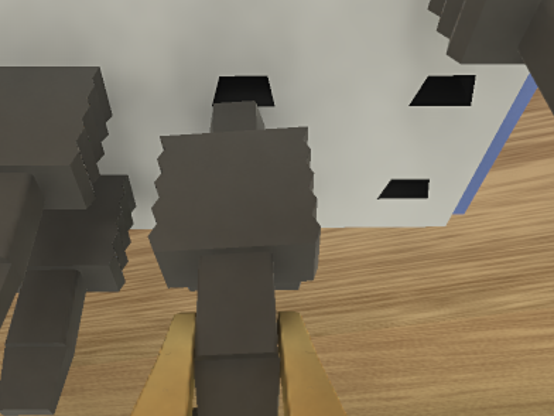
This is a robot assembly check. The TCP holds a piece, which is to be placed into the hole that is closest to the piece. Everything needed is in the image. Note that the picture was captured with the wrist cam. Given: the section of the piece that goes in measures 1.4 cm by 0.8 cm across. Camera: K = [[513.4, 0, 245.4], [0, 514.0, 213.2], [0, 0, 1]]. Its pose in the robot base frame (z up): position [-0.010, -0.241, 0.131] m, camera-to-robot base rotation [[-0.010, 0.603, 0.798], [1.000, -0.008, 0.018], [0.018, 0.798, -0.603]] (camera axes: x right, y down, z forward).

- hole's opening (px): (243, 91)
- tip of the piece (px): (235, 113)
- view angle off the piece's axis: 41.9°
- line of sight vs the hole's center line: 39.6°
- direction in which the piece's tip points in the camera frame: [-0.02, -0.80, 0.60]
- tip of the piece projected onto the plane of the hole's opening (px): (235, 107)
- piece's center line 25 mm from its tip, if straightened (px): (236, 190)
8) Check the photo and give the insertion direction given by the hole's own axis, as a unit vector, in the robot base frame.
[0.00, 0.00, -1.00]
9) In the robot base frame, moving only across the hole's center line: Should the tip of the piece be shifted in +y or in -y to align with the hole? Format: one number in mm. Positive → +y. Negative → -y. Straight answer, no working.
1.9
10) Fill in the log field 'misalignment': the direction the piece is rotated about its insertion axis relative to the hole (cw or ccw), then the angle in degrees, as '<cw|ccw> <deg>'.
ccw 4.8
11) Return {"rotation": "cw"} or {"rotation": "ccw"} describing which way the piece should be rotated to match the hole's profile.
{"rotation": "cw"}
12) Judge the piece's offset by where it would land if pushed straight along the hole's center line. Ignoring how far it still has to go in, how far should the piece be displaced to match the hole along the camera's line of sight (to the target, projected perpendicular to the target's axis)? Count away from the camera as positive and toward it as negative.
-5.0 mm
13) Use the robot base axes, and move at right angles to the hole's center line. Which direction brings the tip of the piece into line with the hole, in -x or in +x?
-x
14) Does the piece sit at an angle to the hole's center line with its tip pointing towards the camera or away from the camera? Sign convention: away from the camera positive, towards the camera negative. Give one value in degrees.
0.0
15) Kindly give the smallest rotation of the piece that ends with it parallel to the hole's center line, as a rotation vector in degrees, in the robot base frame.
[0, 0, 0]
